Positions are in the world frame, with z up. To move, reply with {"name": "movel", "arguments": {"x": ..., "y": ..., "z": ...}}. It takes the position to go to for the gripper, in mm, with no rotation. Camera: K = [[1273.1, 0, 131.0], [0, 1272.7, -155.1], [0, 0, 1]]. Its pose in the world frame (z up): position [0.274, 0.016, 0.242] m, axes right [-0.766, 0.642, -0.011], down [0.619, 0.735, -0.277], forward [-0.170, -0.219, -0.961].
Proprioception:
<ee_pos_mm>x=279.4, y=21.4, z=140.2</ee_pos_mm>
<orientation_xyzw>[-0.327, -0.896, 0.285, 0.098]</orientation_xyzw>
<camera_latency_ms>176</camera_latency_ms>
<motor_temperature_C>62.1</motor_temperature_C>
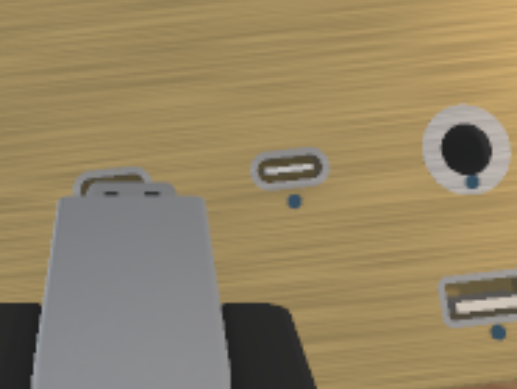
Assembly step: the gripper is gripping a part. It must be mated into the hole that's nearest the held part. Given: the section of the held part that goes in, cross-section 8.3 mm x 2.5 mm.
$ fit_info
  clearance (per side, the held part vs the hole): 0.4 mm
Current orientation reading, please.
[-0.327, -0.896, 0.285, 0.098]
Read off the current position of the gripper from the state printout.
x=279.4, y=21.4, z=140.2
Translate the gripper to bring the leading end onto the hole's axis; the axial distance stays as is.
{"name": "movel", "arguments": {"x": 280.9, "y": 18.1, "z": 140.2}}
